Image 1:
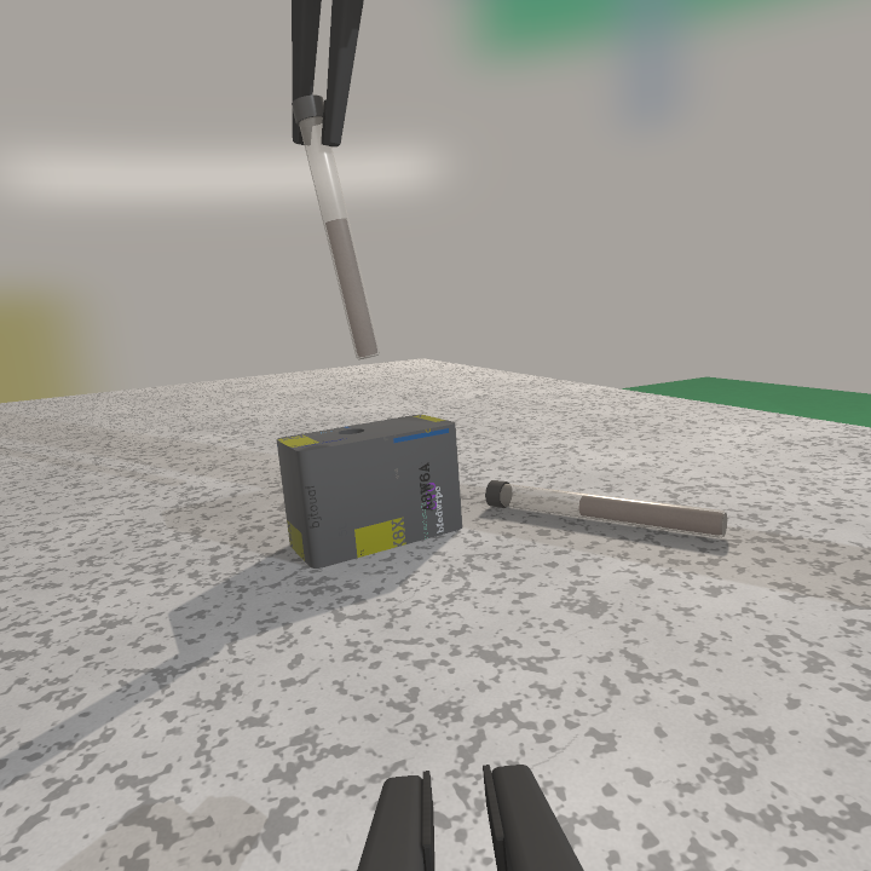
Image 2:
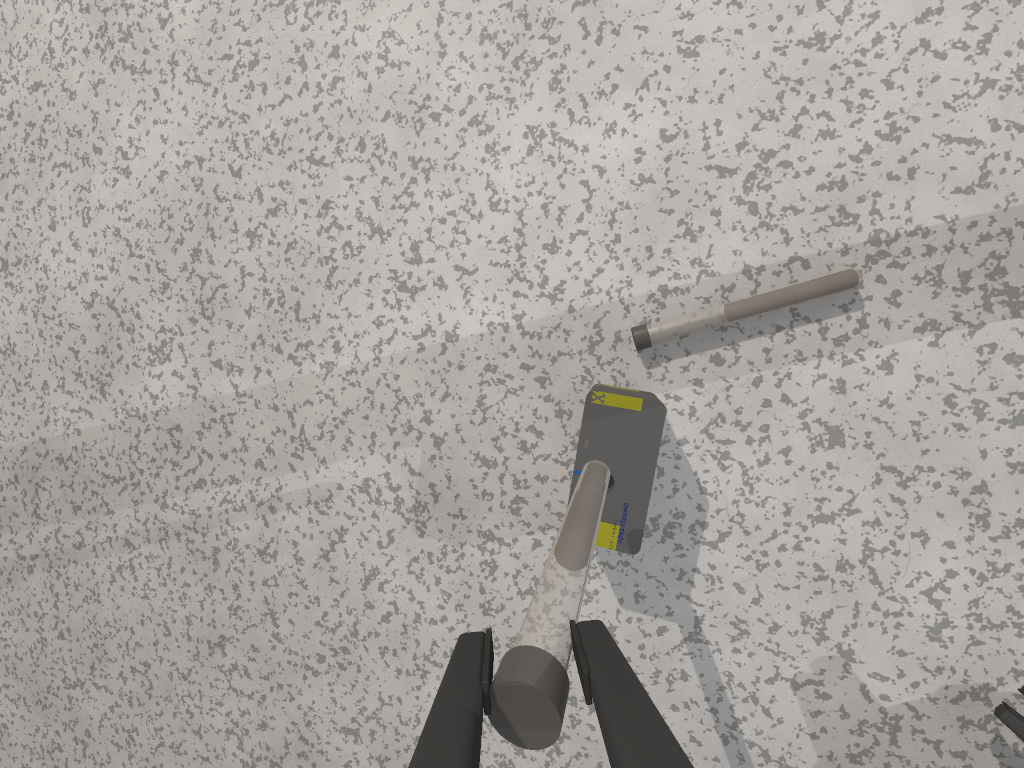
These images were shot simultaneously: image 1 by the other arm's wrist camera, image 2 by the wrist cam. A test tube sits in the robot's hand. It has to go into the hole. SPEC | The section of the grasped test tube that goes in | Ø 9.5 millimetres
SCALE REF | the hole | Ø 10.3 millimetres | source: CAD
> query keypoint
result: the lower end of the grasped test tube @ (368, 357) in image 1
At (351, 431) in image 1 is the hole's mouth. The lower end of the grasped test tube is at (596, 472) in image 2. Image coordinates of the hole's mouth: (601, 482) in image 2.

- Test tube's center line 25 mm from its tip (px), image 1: (353, 292)
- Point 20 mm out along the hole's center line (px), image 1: (346, 379)
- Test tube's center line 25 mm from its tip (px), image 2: (586, 504)
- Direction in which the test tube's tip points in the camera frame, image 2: [0.30, -0.19, 0.94]
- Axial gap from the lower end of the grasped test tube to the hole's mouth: 27.3 mm
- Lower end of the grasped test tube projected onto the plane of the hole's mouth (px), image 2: (599, 454)
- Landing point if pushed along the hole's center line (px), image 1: (375, 425)

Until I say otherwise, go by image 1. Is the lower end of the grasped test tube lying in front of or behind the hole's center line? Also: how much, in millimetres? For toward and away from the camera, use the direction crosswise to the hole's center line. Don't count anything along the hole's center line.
6.9 mm behind

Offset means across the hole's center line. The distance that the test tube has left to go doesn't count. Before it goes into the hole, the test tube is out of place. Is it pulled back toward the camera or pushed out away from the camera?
Pushed out

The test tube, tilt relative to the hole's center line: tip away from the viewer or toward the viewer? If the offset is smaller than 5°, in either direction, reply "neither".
neither

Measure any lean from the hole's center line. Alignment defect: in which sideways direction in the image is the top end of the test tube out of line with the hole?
Left

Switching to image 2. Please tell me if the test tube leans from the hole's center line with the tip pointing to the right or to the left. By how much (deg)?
4.0° right
